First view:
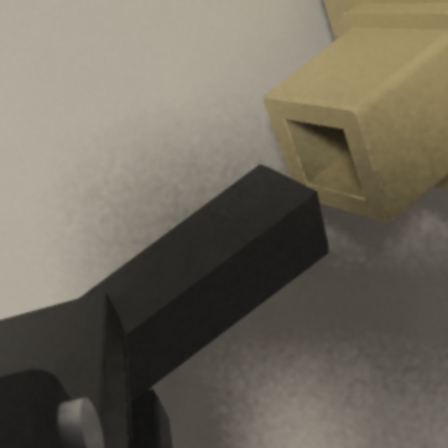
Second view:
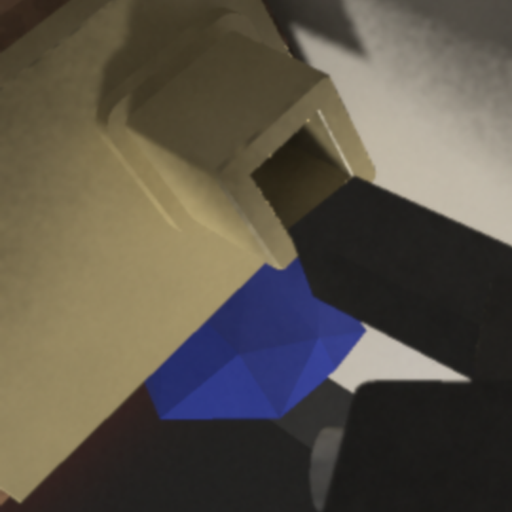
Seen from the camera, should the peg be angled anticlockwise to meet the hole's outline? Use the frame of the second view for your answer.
Yes

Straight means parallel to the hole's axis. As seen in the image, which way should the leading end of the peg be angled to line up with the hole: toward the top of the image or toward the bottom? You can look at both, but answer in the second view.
top

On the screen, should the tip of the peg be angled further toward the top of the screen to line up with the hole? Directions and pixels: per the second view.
Yes

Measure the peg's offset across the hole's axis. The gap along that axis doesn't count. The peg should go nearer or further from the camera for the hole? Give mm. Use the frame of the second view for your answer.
Further, 2 mm.

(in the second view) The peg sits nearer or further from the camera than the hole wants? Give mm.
Nearer, 2 mm.

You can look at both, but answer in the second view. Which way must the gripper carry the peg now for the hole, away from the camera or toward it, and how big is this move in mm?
Away from the camera, 2 mm.

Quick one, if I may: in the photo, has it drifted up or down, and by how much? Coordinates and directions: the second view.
Down, 4 mm

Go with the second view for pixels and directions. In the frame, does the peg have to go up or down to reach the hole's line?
It has to go up in the frame.

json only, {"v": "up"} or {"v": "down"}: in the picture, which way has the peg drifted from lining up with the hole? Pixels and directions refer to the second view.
{"v": "down"}
